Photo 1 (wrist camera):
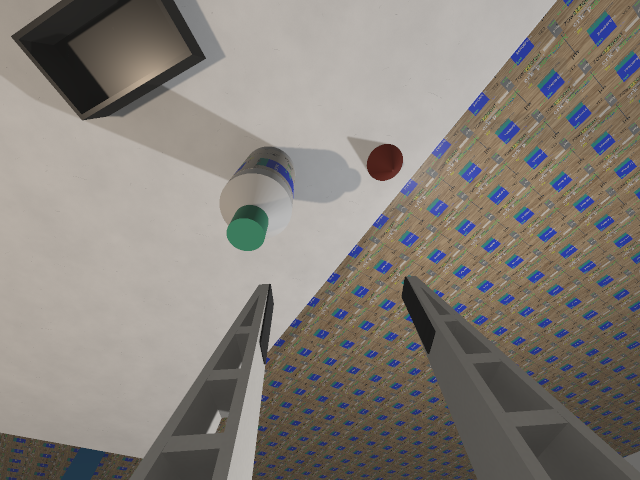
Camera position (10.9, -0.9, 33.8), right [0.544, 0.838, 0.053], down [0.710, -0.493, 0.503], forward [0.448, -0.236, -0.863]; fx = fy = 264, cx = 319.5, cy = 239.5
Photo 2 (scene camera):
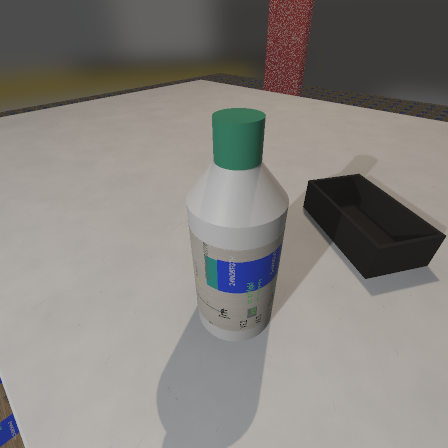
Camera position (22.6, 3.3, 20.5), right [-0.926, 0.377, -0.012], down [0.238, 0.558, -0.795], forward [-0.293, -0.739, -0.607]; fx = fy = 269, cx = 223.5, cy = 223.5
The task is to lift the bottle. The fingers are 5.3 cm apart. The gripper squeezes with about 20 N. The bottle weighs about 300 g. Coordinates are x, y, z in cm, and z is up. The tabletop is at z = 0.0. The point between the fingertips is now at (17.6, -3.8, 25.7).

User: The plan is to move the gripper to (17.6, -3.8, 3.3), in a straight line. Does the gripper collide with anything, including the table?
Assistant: Yes.

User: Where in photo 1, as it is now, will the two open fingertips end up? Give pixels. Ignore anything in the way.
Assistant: (292, 159) and (339, 158)

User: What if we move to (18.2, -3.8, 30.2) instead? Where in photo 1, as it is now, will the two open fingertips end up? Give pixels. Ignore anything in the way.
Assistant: (268, 425) and (466, 411)

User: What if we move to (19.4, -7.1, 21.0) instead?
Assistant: (256, 284) and (341, 279)

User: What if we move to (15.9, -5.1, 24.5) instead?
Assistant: (224, 264) and (348, 258)

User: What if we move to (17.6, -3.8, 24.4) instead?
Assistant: (275, 274) and (393, 268)

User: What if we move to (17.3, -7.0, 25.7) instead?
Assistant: (208, 323) and (332, 316)

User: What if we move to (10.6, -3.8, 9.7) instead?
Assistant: (239, 106) and (304, 104)

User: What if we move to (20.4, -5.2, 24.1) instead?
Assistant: (286, 319) and (388, 313)
